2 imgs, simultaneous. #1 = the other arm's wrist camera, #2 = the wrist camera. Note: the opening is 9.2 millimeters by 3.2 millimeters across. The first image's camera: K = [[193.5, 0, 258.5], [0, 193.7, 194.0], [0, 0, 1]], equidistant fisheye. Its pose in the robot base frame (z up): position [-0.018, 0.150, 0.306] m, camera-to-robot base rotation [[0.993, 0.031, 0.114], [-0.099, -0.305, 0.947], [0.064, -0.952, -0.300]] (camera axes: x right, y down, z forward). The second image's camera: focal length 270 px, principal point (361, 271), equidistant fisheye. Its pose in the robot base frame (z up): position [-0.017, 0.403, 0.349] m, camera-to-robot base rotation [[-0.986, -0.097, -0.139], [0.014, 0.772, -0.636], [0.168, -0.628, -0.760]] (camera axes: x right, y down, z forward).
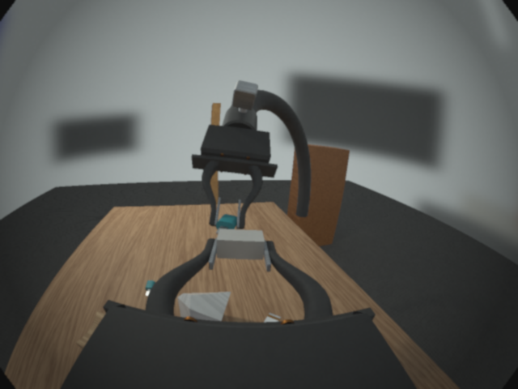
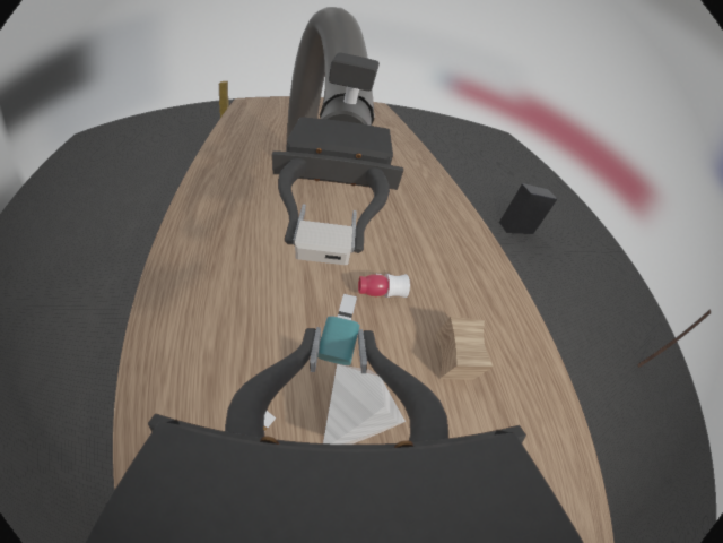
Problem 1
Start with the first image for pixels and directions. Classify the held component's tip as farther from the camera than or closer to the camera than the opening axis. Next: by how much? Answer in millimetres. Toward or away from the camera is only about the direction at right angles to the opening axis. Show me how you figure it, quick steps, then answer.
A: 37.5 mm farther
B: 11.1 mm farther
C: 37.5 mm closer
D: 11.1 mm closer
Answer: The first image: tip at (219, 234), opening at (232, 236)
The second image: tip at (350, 296), opening at (333, 257)
Let g be the gap along the axis, d the offset away from the first image's camera, and s the offset to the right in the first image
s ≈ -11.2 mm
In the first image it looks 0.2 mm out along the axis: 0.44 g - 0.89 d - 0.07 s = 0.2
In the second image it looks 22.1 mm out along the axis: 0.78 g + 0.61 d + 0.11 s = 22.1
Solving: g = 21.2 mm, d = 11.1 mm
Answer: B
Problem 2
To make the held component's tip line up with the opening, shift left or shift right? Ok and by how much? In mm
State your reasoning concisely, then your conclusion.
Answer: Tip at (219, 234), opening at (232, 236)
Gap along the axis ≈ 21.1 mm
Pushed straight in, it lands at (216, 244)
Its miss has a component of 13.4 px left
Scale that way ≈ 1.19 px/mm
Offset = 13.4 / 1.19 = 11.3 mm
Answer: right, 11.3 mm
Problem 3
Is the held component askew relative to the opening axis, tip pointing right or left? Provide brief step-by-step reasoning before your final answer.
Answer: Tip at (219, 234)
30 mm back along its center line: (227, 223)
If it were straight, that would be at (222, 222)
The difference has a component of 4.7 px right
At about 0.91 px/mm, that's 4.7 / 0.91 = 5.2 mm
Its tail end leans asin(5.2 / 30) = 10° that way, so its tip points left
Answer: left
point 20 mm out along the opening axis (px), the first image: (233, 226)
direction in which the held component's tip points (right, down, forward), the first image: [-0.10, 0.22, -0.97]
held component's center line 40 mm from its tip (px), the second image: (333, 358)
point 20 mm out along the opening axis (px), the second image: (329, 284)
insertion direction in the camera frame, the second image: [0.03, -0.81, 0.58]
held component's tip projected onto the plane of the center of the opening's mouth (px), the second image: (351, 268)
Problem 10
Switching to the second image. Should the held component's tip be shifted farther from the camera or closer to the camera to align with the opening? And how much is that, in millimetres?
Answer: closer, 9.5 mm
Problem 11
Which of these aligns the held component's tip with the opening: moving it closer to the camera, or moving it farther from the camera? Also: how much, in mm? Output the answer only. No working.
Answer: closer, 9.5 mm
